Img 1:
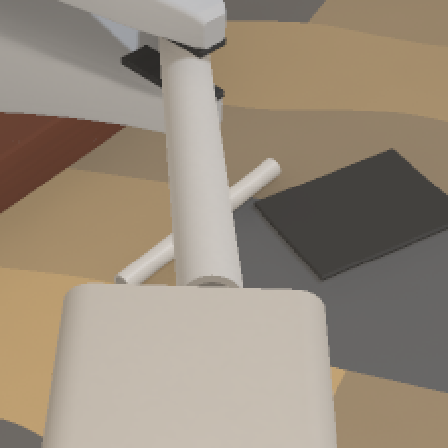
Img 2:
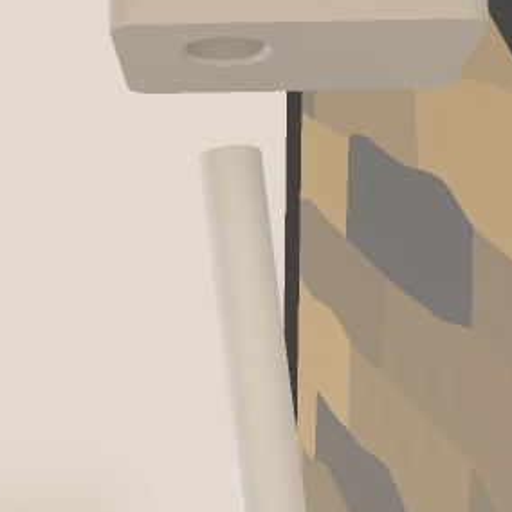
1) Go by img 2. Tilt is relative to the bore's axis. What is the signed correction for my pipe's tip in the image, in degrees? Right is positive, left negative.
5°

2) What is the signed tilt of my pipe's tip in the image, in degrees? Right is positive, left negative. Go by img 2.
-5°

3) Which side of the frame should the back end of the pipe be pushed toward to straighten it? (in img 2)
Left

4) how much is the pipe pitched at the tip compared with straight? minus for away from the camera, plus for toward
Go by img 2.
-4°

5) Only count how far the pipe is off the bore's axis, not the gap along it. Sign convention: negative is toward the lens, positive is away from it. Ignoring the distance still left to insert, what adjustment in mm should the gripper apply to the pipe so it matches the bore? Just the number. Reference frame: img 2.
-4.1

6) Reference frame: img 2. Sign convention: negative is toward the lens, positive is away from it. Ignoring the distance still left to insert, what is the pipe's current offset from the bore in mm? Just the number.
4.1
